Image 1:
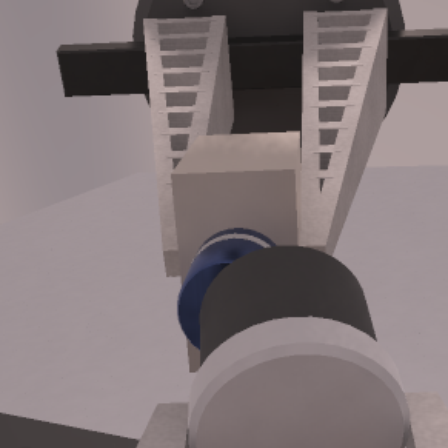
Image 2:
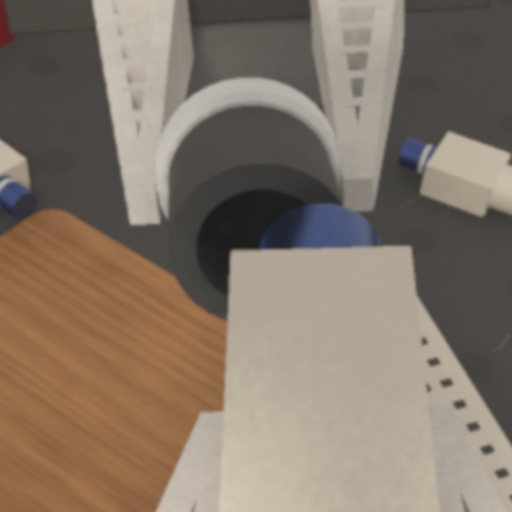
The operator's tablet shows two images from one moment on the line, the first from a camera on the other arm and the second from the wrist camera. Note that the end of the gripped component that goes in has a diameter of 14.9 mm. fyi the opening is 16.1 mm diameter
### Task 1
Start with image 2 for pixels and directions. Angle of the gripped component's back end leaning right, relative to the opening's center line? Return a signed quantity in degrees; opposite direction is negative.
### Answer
-8
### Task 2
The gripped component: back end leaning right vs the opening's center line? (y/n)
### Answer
no
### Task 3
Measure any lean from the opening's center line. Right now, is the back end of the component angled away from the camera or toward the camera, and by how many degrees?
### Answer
Away from the camera, 13 degrees
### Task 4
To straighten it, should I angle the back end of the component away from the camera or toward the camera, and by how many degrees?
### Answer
Toward the camera, 13 degrees
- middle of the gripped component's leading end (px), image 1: (230, 312)
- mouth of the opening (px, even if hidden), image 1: (283, 319)
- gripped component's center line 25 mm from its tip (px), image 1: (243, 260)
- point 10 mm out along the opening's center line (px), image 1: (278, 281)
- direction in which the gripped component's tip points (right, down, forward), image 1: [-0.03, 0.41, -0.91]
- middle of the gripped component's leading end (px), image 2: (320, 247)
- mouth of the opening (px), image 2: (260, 248)
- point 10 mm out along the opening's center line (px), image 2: (267, 289)
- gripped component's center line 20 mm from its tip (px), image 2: (324, 371)
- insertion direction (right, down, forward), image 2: [-0.11, -0.58, 0.80]
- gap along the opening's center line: 2.0 mm
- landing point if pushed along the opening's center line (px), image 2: (318, 239)
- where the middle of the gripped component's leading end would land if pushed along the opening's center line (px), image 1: (230, 320)
